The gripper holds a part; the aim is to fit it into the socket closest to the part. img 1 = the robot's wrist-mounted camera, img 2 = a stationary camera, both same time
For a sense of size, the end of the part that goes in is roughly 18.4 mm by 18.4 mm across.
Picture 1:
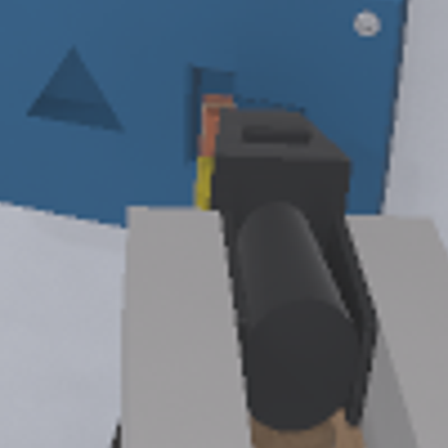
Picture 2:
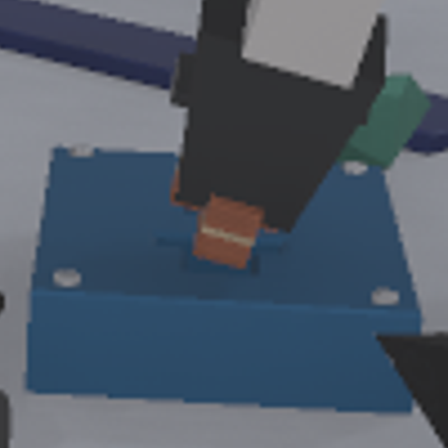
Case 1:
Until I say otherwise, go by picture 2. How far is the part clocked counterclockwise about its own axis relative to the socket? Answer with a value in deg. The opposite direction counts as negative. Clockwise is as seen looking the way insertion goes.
-1
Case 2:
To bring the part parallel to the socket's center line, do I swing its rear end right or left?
left
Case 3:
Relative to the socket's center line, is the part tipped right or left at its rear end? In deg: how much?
right, 13°
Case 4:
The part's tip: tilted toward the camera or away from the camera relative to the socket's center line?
away
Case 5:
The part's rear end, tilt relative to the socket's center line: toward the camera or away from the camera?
toward
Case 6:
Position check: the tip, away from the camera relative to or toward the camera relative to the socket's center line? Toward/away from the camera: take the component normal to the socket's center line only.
toward
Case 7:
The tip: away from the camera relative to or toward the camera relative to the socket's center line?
toward
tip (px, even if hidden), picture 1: (250, 142)
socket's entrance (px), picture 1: (244, 127)
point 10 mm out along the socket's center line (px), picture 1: (230, 158)
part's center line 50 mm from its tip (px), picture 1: (281, 280)
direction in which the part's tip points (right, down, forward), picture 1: [0.13, -0.33, 0.94]
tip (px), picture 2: (221, 231)
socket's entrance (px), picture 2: (219, 253)
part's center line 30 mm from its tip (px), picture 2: (277, 73)
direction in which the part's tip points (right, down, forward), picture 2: [-0.26, 0.70, 0.67]
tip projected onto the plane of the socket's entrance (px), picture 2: (219, 257)
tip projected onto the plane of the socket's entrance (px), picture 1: (256, 129)
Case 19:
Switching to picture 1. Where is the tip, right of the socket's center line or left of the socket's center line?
right
